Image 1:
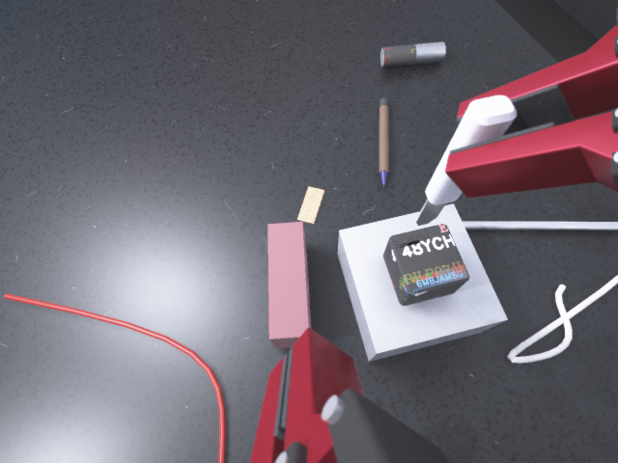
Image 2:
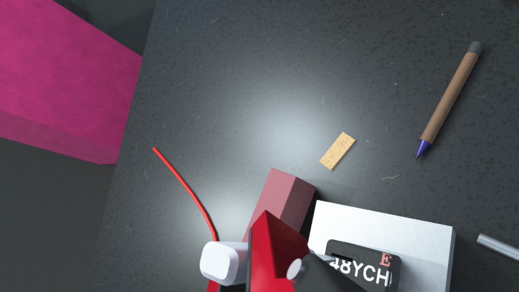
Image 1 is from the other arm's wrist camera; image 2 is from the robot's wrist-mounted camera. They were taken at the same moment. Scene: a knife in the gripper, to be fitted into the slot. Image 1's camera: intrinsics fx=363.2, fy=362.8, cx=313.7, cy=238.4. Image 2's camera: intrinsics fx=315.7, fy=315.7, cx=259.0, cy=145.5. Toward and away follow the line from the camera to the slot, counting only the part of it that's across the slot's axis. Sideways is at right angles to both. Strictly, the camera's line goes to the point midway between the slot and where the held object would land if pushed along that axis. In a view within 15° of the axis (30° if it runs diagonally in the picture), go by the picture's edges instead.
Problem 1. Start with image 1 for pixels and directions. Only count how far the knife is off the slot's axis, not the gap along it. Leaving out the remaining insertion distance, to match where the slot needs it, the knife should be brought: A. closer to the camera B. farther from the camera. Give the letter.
A

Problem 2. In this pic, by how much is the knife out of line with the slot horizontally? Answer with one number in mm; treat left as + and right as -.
-2 mm

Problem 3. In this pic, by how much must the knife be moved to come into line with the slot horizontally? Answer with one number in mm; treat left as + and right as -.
+2 mm

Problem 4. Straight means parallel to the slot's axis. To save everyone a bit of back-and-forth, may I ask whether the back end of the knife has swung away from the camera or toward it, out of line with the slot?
Toward

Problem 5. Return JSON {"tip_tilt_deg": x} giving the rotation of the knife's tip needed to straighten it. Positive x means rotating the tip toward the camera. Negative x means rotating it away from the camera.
{"tip_tilt_deg": 2}

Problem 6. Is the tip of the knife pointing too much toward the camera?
No

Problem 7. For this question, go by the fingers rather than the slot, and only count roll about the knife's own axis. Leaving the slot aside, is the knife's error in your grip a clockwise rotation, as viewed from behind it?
No

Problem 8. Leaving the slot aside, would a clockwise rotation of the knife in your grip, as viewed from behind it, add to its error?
No

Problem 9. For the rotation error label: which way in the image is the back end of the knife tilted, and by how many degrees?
Right, 2°

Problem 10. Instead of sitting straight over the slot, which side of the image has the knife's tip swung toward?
Left
